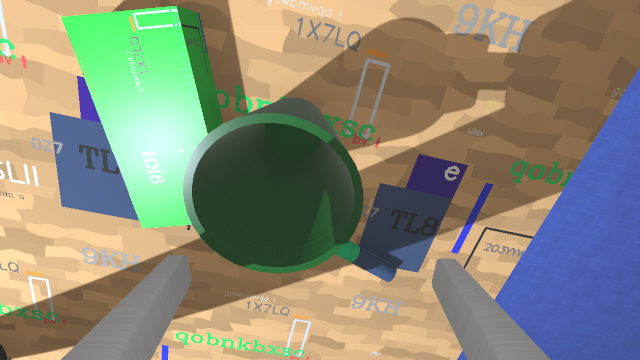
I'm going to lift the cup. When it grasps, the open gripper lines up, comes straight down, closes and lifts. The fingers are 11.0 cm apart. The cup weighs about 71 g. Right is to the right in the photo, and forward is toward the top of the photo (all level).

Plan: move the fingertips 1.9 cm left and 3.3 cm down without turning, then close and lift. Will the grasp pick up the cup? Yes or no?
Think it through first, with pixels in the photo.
Open fingertips: [178, 228] and [378, 231]
Their height above the table: 7.9 cm
Way in: clear.
The fingers overlap it by 3.4 cm from their tips.
They meet a corner or a slope.
That's too steep for friction to hold.
Answer: No
